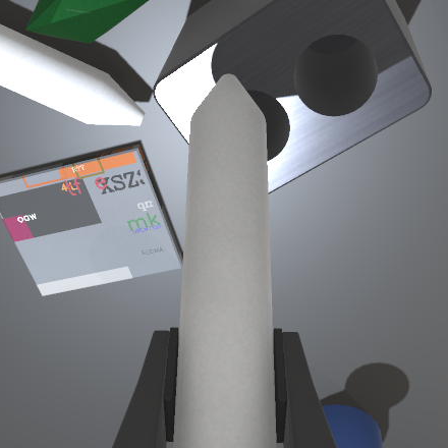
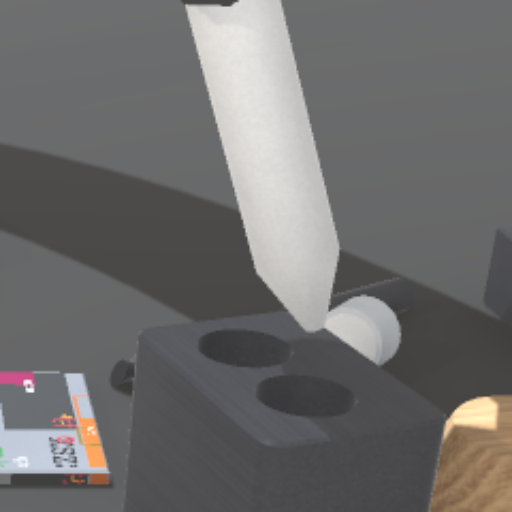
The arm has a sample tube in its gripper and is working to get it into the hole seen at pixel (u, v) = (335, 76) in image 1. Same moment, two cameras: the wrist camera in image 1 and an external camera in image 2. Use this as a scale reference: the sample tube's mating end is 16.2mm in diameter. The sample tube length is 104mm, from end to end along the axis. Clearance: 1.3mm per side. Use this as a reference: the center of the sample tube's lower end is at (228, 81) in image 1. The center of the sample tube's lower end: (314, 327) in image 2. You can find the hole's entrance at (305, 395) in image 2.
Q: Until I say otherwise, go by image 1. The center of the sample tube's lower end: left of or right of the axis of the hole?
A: Left
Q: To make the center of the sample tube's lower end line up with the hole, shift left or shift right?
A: Right
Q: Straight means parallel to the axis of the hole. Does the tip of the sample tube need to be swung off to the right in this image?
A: Yes.
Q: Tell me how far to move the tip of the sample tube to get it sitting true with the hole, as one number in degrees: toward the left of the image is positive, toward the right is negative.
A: -5°
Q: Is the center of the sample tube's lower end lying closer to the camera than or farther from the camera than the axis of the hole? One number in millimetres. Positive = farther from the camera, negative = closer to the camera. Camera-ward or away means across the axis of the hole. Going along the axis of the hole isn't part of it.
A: 1
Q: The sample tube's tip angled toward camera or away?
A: toward
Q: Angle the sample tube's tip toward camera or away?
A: away
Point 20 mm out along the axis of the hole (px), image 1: (338, 109)
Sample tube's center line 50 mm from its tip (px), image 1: (226, 257)
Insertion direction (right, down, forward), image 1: [0.09, -0.58, 0.81]
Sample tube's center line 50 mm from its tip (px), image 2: (253, 82)
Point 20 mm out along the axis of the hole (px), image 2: (319, 293)
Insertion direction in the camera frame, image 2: [-0.04, 0.86, 0.50]
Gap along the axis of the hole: 4 mm
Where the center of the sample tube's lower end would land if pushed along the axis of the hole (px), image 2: (312, 346)
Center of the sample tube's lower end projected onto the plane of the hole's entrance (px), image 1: (230, 75)
